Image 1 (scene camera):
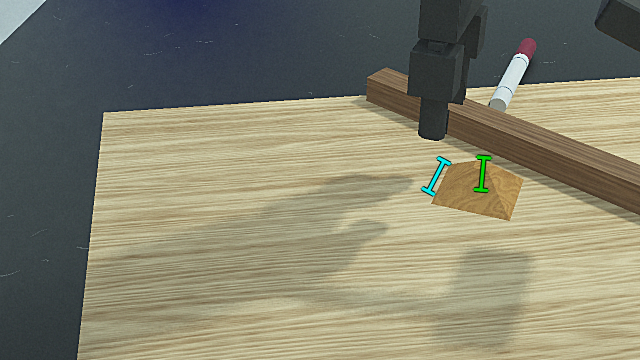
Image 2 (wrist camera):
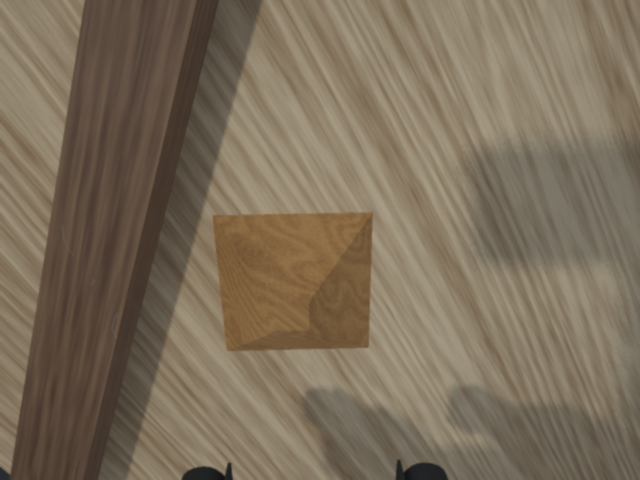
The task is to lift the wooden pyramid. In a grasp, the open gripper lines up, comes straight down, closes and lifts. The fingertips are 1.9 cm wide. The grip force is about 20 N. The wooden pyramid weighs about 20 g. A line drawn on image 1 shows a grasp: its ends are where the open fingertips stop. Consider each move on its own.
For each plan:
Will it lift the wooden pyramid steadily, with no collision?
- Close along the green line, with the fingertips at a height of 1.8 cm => No.
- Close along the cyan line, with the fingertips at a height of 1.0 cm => No.
